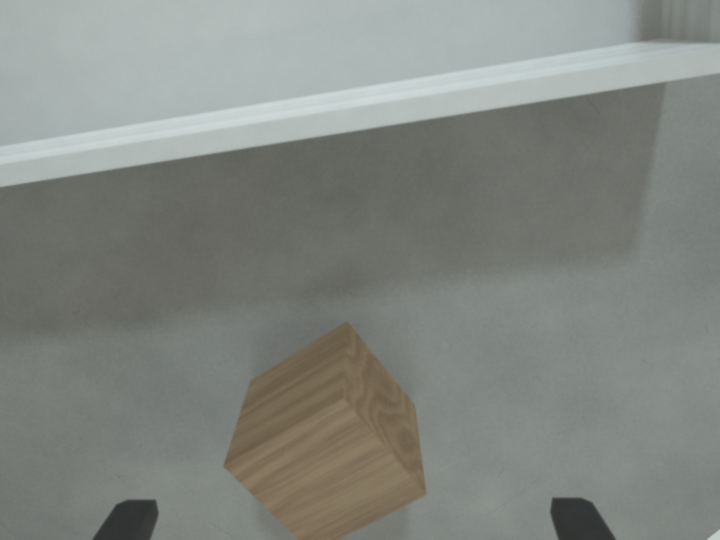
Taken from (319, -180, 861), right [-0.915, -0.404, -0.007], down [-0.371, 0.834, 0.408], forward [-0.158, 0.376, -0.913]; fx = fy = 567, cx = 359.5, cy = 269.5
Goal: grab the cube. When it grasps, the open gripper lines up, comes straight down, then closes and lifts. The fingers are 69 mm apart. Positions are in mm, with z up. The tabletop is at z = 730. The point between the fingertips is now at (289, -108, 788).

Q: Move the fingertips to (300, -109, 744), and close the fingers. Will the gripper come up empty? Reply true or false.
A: true

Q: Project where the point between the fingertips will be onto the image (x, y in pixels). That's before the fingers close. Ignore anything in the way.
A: (316, 343)

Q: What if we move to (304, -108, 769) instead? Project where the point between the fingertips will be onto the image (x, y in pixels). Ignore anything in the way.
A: (283, 408)

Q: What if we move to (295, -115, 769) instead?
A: (341, 395)

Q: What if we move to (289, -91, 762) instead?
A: (322, 467)

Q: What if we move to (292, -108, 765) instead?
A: (339, 417)

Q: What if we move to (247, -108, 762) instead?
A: (521, 473)
